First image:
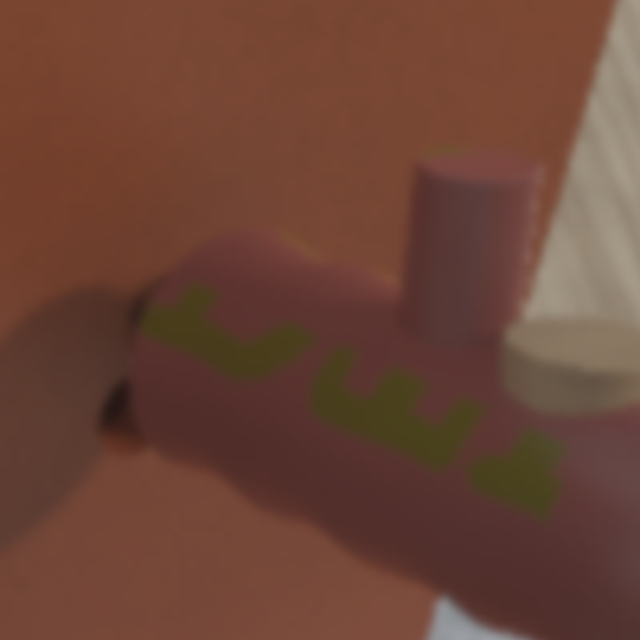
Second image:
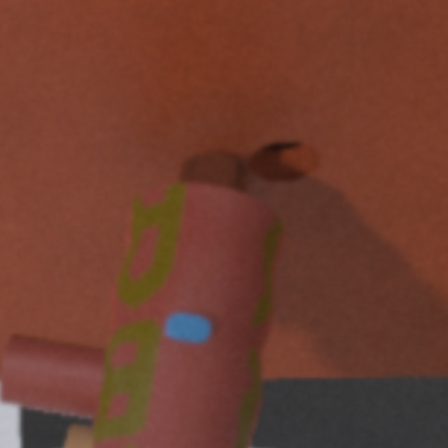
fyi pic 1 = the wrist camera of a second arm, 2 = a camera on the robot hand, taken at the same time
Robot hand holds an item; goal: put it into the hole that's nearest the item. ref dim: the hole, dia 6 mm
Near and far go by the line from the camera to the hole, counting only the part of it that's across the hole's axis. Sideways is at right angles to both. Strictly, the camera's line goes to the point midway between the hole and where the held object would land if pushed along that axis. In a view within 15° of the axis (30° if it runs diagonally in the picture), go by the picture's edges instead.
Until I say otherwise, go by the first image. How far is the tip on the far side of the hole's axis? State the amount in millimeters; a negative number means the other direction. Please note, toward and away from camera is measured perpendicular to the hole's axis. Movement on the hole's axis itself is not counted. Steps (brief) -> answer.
The first image: tip at (166, 321), hole at (142, 408)
The second image: tip at (215, 170), hole at (284, 162)
Let g be the gap along the axis, d the offset away from the first image's camera, and s the offset downward in the first image
s ≈ -4.4 mm
In the first image it looks -1.8 mm out along the axis: 0.78 g + 0.62 d + 0.01 s = -1.8
In the second image it looks 0.2 mm out along the axis: 0.84 g - 0.38 d + 0.39 s = 0.2
Solving: g = 0.6 mm, d = -3.6 mm
So: -3.6
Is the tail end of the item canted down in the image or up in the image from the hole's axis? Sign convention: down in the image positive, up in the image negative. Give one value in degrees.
-7
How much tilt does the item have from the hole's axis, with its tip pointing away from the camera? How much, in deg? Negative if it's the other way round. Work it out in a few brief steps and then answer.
Tip at (166, 321)
30 mm back along its center line: (604, 521)
If it were straight, that would be at (596, 632)
The difference has a component of 50.5 px toward the camera
At about 11.17 px/mm, that's 50.5 / 11.17 = 4.5 mm
Its tail end leans asin(4.5 / 30) = 9° that way, so its tip points away from the camera
So: 9
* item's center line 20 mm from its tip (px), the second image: (178, 392)
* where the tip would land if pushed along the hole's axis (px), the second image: (214, 163)
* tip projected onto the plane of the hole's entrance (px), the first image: (158, 315)
